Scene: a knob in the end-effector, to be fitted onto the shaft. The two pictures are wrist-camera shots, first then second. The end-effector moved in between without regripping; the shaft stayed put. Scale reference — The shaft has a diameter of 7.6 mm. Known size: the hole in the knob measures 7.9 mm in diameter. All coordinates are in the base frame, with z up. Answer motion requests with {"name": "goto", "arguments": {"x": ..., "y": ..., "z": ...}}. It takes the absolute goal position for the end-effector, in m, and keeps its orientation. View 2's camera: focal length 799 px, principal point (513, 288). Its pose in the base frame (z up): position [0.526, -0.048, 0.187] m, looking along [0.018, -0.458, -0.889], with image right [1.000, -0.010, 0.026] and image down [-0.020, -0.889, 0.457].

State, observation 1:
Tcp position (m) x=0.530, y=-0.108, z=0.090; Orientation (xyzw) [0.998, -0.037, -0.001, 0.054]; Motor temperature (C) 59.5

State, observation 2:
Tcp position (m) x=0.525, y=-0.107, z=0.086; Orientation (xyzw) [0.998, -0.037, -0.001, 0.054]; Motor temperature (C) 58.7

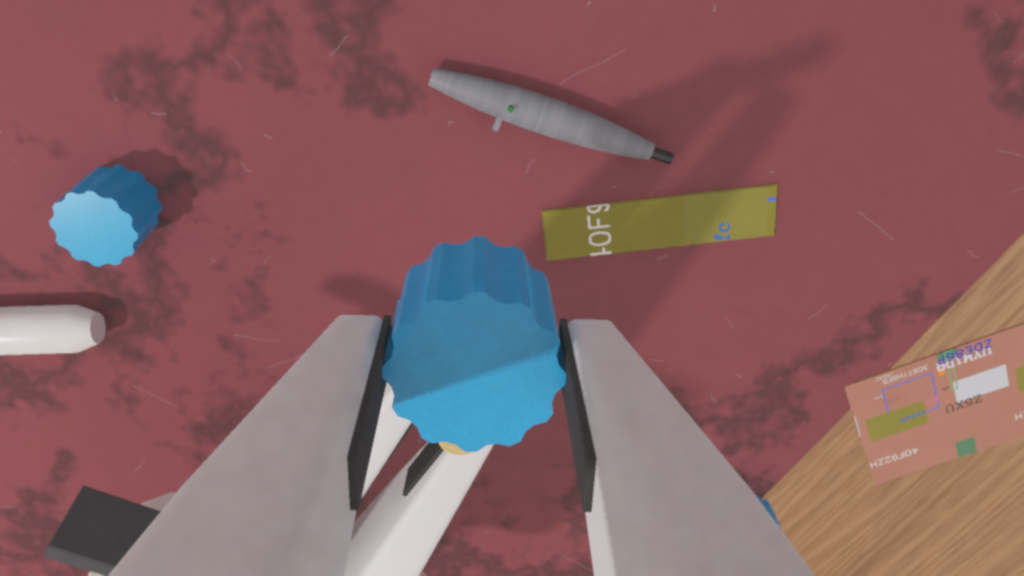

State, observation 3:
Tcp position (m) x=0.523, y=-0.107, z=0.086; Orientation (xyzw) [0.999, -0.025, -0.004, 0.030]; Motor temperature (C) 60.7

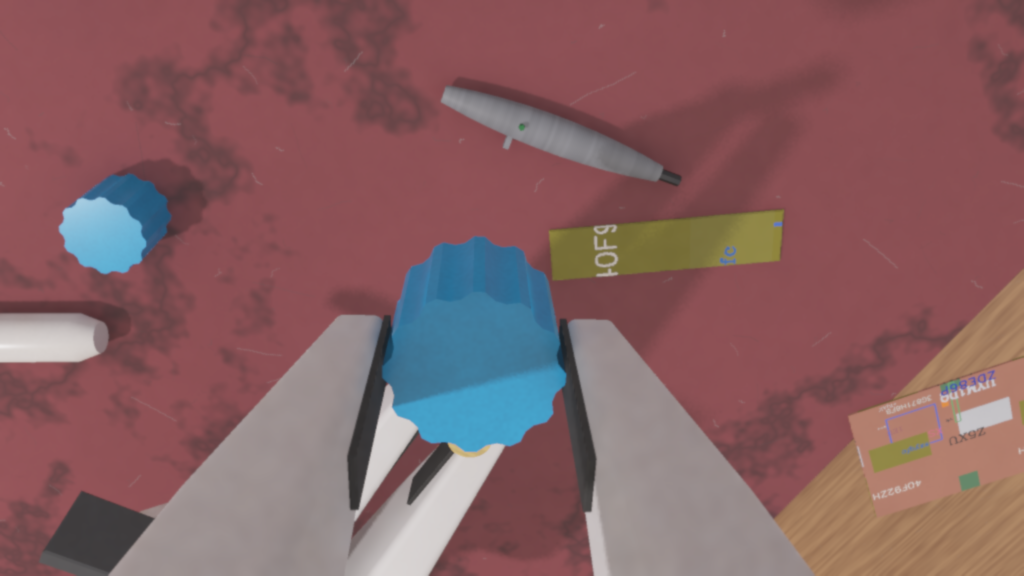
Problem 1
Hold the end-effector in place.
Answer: {"name": "goto", "arguments": {"x": 0.523, "y": -0.107, "z": 0.086}}
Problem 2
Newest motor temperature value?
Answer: 60.7 C
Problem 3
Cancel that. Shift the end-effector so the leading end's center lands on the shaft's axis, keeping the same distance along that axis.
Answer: {"name": "goto", "arguments": {"x": 0.521, "y": -0.133, "z": 0.087}}
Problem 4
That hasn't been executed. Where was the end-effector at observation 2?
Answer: x=0.525, y=-0.107, z=0.086
